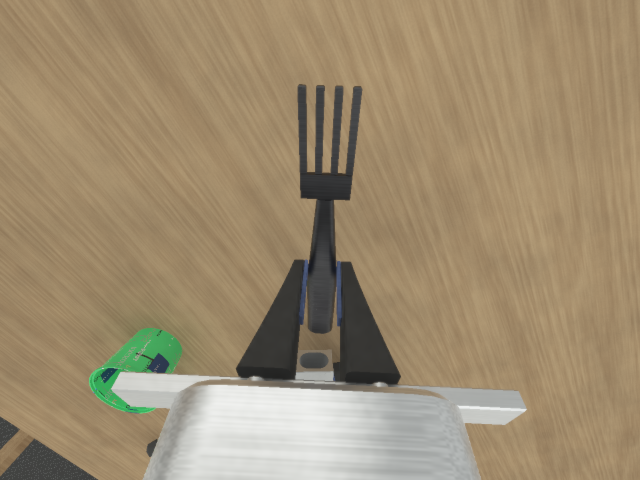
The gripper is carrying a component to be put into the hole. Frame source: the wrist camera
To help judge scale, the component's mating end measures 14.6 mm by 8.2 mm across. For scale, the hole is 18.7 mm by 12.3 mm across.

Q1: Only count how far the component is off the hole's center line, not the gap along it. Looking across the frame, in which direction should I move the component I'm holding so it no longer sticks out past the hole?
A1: To the left.
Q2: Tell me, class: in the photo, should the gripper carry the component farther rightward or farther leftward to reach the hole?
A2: It should carry it farther leftward.
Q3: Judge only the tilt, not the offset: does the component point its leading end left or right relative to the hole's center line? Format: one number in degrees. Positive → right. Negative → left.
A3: 0
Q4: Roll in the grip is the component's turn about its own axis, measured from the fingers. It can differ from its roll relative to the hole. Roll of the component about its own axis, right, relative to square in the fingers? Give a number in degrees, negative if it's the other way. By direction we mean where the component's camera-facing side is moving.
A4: 0
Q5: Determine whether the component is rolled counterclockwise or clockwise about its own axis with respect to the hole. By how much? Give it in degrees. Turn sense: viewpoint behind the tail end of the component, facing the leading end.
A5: clockwise, 4°
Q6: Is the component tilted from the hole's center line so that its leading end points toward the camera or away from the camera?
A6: away
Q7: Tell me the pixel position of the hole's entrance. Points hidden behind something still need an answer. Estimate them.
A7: [313, 360]
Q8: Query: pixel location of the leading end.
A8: [319, 329]
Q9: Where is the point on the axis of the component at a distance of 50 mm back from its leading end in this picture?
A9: [322, 274]
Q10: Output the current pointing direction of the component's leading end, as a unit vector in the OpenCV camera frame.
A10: [-0.02, 0.74, 0.67]
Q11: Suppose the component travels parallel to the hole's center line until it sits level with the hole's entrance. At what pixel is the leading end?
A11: [318, 360]
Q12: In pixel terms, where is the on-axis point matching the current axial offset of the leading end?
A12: [314, 329]
